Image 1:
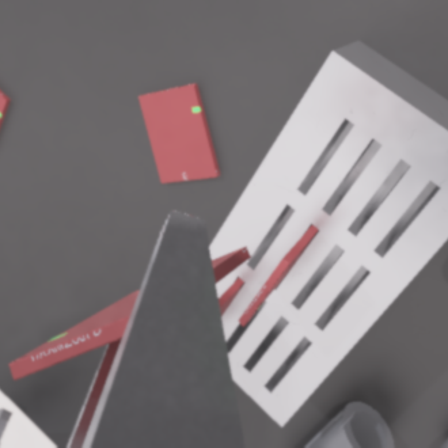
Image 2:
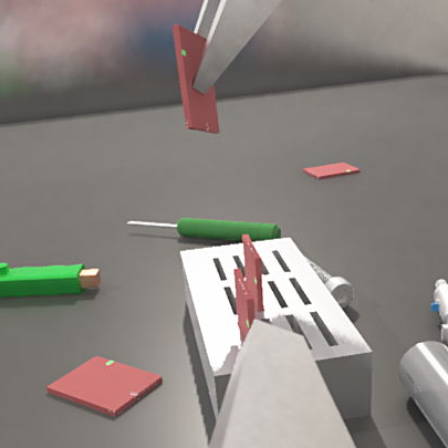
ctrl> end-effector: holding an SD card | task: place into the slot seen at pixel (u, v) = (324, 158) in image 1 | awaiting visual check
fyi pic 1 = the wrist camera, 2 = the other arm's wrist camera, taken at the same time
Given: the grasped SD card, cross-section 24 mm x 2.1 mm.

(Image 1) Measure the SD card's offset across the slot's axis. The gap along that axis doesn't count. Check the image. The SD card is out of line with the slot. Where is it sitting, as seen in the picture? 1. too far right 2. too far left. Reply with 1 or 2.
2
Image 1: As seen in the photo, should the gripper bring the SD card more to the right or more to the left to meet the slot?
It should bring it more to the right.
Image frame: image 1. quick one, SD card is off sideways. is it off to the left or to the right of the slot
to the left
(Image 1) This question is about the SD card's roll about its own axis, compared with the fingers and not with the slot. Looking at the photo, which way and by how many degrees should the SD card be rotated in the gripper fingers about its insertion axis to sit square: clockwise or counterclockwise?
counterclockwise, 29°
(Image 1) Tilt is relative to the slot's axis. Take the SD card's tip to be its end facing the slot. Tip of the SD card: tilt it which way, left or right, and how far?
9° to the right
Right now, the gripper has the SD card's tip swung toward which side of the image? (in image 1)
Left
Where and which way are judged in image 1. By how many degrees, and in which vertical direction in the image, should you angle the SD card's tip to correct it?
15° up
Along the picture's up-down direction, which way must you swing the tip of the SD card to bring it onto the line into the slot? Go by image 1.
Upward
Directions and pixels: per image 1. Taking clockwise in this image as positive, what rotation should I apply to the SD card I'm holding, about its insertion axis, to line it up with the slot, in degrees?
-29°
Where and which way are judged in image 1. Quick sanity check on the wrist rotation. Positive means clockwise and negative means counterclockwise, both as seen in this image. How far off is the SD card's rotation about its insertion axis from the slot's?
29°
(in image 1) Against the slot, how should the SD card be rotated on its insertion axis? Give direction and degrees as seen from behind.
Anticlockwise 29°
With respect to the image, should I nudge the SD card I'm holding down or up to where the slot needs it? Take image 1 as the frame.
up
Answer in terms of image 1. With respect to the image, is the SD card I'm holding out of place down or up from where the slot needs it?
down
